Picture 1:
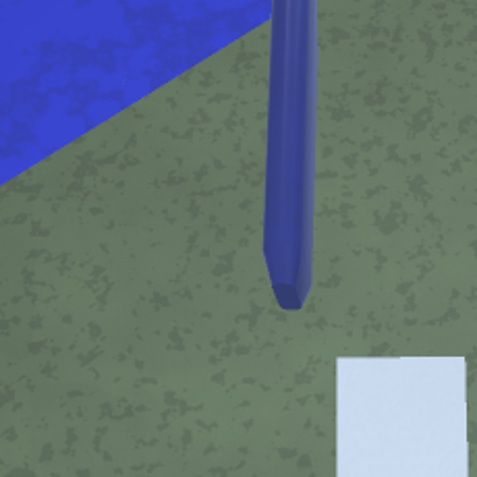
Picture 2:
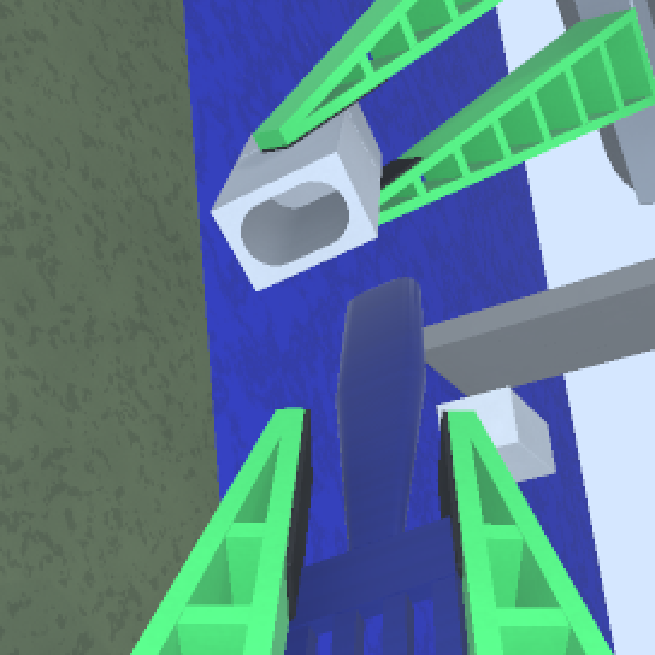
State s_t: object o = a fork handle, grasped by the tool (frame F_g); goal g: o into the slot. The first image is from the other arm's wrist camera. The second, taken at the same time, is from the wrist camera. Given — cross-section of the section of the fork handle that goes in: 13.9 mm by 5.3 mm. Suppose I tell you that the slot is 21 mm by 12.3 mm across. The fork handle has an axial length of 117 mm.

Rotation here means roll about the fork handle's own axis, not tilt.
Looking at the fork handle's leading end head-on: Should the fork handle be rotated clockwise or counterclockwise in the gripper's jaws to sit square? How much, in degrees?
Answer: 24° counterclockwise
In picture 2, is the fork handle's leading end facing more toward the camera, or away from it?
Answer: Away
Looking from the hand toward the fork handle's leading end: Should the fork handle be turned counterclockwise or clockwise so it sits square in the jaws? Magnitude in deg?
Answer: 24° clockwise
